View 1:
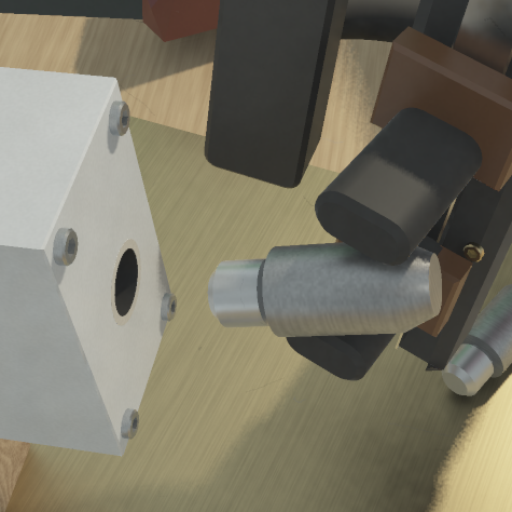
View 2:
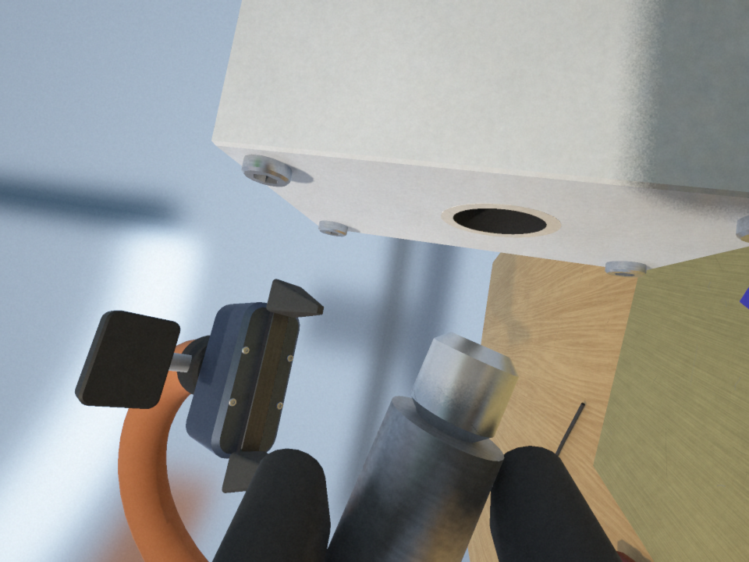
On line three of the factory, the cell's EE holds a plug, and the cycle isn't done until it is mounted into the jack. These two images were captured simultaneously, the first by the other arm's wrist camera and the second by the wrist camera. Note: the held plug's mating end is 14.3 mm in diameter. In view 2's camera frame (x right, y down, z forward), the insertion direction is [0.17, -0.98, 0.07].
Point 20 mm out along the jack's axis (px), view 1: [216, 293]
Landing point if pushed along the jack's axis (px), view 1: [126, 283]
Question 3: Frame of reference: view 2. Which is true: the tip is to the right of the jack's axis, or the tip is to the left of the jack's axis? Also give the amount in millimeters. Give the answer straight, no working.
Right, 0.1 mm
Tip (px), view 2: [479, 344]
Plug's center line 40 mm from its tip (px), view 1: [400, 286]
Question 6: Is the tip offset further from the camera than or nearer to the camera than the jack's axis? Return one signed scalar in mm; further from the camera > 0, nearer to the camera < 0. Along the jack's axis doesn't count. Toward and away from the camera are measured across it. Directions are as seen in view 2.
0.2
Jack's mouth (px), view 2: [497, 222]
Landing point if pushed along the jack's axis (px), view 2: [498, 222]
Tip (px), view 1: [217, 294]
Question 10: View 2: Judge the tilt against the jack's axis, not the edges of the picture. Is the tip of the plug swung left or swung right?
It's swung right.
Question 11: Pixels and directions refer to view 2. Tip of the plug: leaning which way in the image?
Right
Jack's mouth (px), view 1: [126, 282]
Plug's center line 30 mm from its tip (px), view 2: [406, 519]
